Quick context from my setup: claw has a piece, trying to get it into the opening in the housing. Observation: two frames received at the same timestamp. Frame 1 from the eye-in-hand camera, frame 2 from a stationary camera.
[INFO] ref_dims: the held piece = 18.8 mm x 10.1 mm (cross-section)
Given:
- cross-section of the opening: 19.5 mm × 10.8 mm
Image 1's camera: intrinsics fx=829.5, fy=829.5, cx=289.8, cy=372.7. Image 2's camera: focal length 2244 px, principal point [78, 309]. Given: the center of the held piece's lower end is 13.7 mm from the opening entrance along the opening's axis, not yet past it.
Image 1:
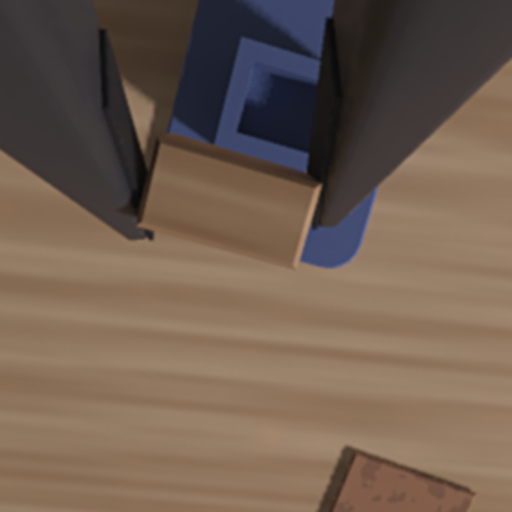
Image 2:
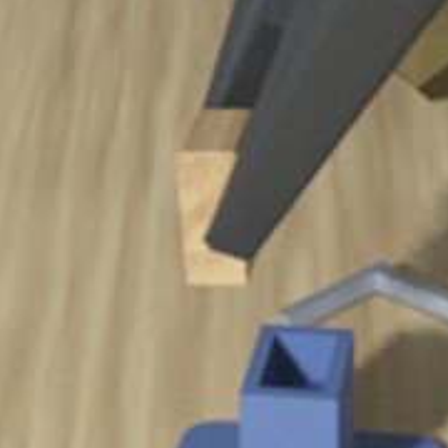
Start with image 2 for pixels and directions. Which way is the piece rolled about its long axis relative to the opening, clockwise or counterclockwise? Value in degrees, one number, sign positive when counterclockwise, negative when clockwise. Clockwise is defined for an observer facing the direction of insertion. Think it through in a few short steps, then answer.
Across its leading end, its midline runs from [201, 262] to [252, 263]
Matched to the opening, that would run from [201, 262] to [252, 263]
So it's rolled about 0°
Final answer: 0

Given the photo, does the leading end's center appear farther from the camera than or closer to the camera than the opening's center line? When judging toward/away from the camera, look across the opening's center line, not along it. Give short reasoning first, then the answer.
Leading end at [226, 262], opening at [298, 360]
Gap along the axis ≈ 13.7 mm
Pushed straight in, it lands at [228, 333]
Its miss has a component of 29.0 px farther from the camera
Scale that way ≈ 2.78 px/mm
Offset = 29.0 / 2.78 = 10.4 mm
Final answer: farther

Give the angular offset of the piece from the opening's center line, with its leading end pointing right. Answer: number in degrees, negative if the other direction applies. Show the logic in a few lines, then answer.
Leading end at [226, 262]
20 mm back along its center line: [217, 156]
If it were straight, that would be at [224, 156]
The difference has a component of 6.2 px left
At about 5.97 px/mm, that's 6.2 / 5.97 = 1.0 mm
Its rear end leans asin(1.0 / 20) = 3° that way, so its leading end points right
Final answer: +3

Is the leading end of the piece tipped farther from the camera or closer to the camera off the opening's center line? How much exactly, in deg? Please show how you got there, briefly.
Leading end at [226, 262]
20 mm back along its center line: [217, 156]
If it were straight, that would be at [224, 156]
The difference has a component of 0.0 px farther from the camera
At about 2.41 px/mm, that's 0.0 / 2.41 = 0.0 mm
Its rear end leans asin(0.0 / 20) = 0° that way
Final answer: 0°

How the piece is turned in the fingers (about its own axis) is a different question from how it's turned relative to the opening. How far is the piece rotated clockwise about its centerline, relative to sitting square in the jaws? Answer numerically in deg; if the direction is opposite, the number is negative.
+19

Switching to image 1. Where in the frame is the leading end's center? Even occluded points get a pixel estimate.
[230, 188]

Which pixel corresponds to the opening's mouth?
[306, 115]

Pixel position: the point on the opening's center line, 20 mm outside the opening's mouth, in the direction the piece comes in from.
[319, 106]

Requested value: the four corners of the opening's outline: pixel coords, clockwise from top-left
[254, 60], [376, 98], [356, 168], [236, 132]

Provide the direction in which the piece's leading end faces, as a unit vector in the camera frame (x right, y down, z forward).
[-0.06, -0.29, 0.96]

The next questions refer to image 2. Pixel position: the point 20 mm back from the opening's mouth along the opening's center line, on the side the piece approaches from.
[297, 255]

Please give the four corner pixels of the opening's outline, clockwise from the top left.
[275, 332], [336, 335], [322, 391], [257, 387]

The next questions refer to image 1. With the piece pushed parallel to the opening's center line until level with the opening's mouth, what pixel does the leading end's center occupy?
[231, 186]
